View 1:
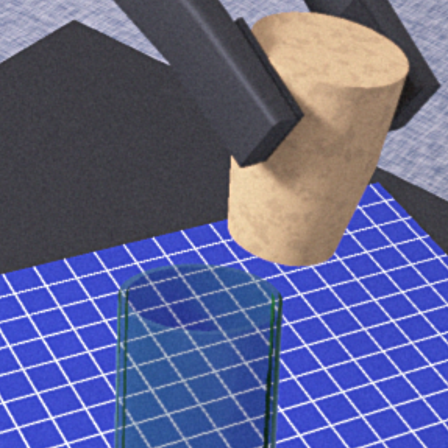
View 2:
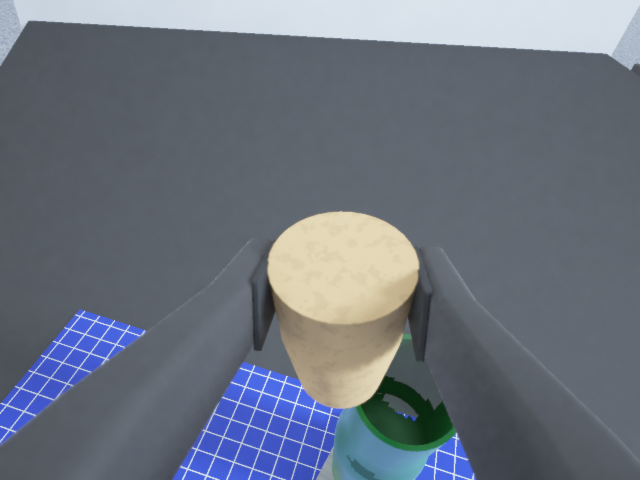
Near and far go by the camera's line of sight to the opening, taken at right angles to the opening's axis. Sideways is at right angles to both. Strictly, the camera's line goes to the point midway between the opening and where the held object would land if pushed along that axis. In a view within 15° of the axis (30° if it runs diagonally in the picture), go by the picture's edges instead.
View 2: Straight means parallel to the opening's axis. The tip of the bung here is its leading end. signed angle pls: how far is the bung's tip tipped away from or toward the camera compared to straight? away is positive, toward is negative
-12°

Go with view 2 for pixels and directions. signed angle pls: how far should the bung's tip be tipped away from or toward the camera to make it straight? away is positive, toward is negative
+12°

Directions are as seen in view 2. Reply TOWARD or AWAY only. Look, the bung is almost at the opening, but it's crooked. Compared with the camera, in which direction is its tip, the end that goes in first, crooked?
TOWARD

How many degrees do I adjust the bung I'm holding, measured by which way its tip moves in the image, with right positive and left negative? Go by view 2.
-5°

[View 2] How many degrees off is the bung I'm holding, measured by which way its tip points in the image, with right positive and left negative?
5°

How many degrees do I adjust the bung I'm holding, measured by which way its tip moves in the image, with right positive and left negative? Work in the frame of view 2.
-5°

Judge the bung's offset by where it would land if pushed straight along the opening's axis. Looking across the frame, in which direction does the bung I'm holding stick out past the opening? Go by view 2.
To the left.

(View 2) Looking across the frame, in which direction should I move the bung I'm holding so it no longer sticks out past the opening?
To the right.
